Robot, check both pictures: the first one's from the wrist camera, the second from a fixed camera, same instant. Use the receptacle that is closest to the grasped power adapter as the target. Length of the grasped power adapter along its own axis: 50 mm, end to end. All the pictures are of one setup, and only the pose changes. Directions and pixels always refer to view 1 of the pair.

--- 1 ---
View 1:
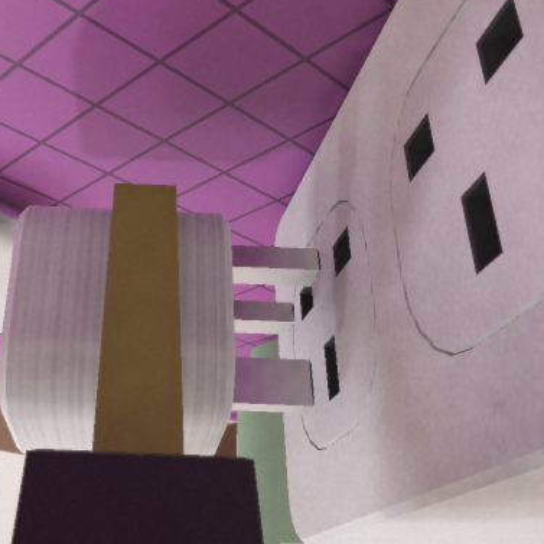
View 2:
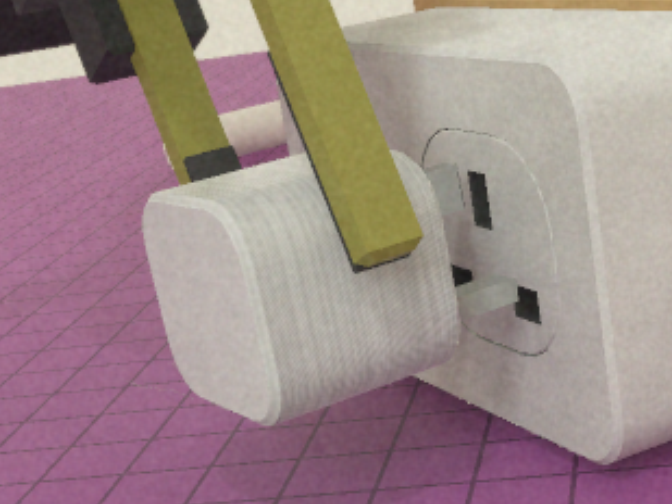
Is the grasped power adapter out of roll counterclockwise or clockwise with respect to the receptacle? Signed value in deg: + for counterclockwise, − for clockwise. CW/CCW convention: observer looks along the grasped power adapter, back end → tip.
2
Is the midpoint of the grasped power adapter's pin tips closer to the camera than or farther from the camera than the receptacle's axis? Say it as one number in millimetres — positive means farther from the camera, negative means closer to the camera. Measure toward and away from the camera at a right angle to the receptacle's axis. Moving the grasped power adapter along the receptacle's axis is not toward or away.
-1
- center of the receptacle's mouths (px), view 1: (327, 326)
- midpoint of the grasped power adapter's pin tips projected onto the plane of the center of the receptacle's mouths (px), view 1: (329, 345)
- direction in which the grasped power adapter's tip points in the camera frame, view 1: [1.00, 0.04, 0.00]

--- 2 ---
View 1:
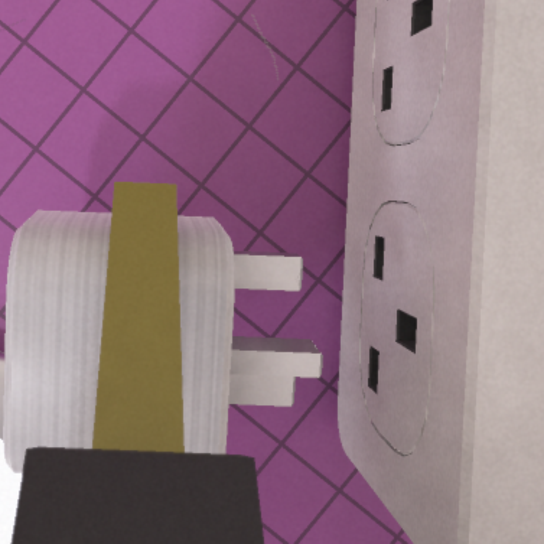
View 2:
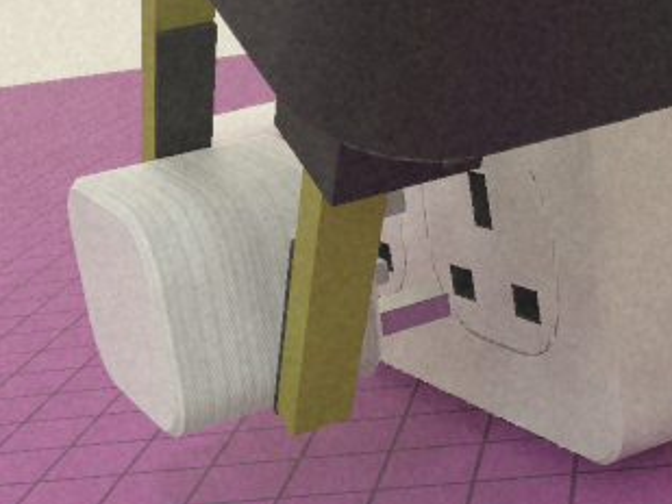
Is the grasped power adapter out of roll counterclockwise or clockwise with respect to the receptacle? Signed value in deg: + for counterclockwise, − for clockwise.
-5
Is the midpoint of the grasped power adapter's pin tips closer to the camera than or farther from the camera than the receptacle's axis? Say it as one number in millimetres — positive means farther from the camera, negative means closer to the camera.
-6
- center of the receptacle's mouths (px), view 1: (391, 322)
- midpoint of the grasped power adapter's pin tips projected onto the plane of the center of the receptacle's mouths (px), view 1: (404, 348)
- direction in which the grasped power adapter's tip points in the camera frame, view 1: [1.00, 0.04, 0.00]

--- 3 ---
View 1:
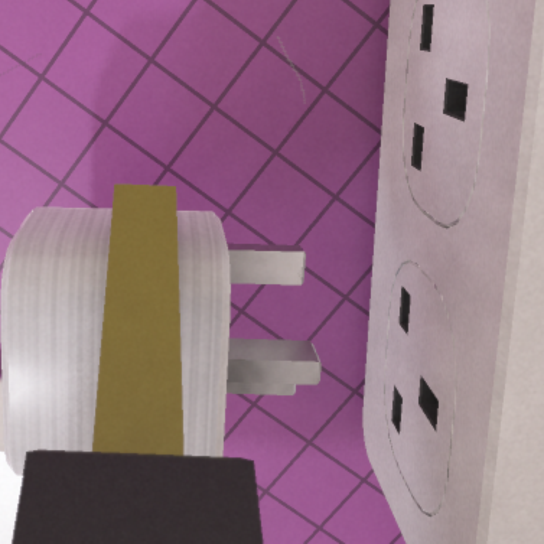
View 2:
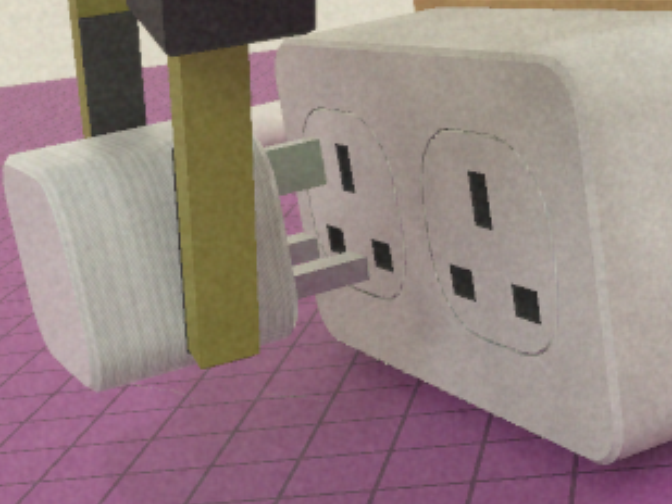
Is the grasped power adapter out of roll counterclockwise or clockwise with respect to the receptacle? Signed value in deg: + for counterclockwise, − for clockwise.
0
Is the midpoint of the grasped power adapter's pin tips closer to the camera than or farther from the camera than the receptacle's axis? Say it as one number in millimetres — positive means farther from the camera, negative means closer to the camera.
-16
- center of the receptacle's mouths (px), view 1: (415, 382)
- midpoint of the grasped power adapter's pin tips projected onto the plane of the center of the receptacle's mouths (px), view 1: (440, 343)
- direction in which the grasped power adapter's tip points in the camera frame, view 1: [1.00, 0.03, -0.02]

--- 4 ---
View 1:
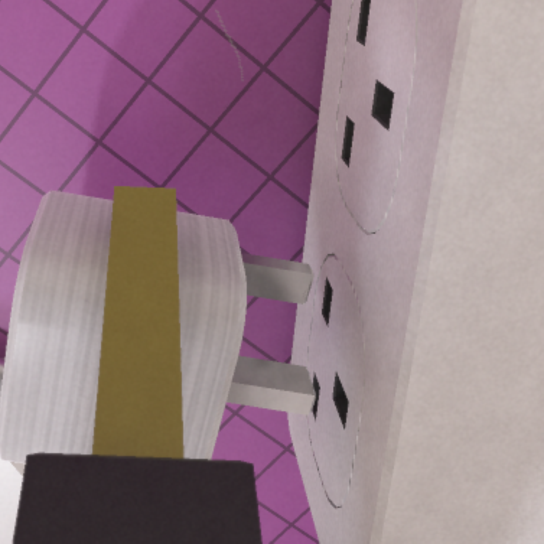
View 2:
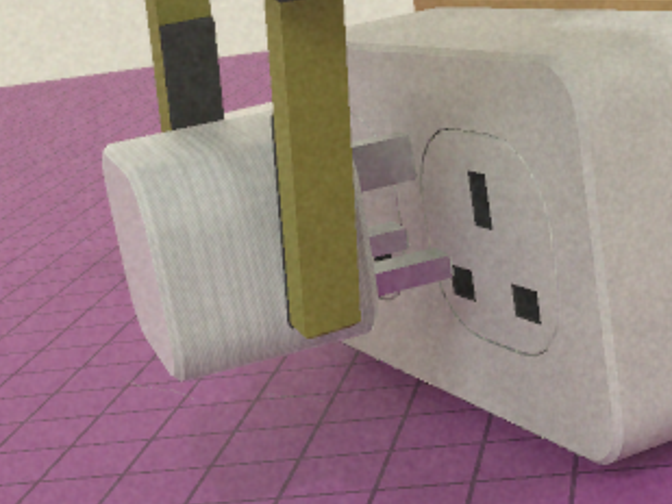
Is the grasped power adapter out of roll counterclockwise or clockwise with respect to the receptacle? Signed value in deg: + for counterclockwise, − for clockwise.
-2
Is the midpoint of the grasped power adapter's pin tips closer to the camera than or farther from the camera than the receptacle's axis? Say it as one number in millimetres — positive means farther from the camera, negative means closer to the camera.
-12
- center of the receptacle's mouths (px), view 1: (331, 376)
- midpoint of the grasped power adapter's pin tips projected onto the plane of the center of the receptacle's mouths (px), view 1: (347, 366)
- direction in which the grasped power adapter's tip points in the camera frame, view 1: [0.98, 0.17, 0.04]

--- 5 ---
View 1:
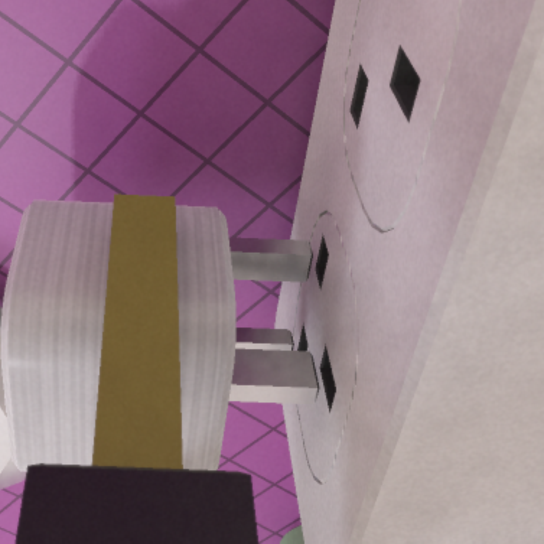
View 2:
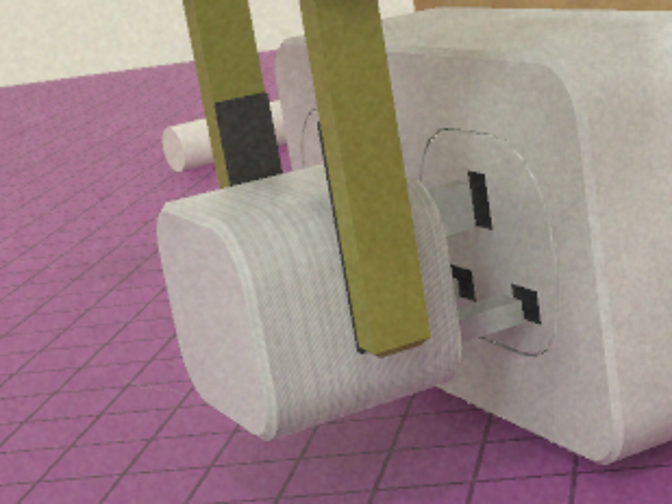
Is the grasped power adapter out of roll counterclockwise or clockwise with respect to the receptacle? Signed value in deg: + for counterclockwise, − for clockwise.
0
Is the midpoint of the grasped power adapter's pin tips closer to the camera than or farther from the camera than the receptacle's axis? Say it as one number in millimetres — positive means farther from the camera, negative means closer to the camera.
0
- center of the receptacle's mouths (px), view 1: (320, 345)
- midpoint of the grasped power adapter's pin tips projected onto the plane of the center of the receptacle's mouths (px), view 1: (320, 345)
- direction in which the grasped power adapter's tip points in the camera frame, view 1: [1.00, 0.04, 0.00]

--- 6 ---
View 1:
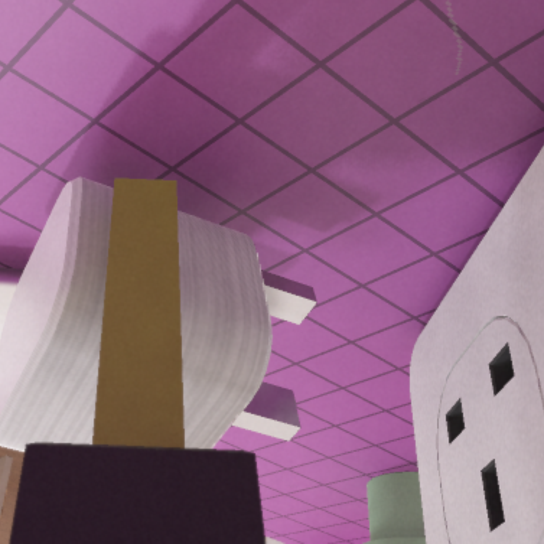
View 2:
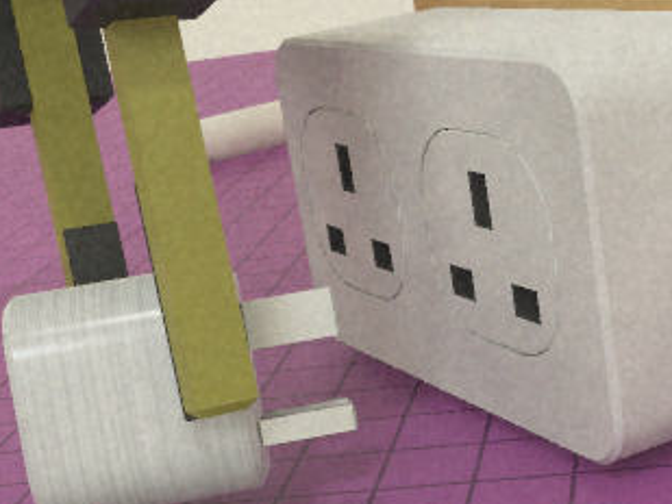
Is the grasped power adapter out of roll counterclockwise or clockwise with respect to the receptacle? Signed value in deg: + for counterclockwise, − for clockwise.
16
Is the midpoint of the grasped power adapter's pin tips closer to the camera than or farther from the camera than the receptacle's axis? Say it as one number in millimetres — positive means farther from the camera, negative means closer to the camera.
9
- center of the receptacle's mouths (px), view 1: (485, 449)
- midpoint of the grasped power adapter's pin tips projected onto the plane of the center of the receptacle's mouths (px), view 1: (465, 403)
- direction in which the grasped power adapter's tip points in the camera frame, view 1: [0.92, 0.32, 0.25]
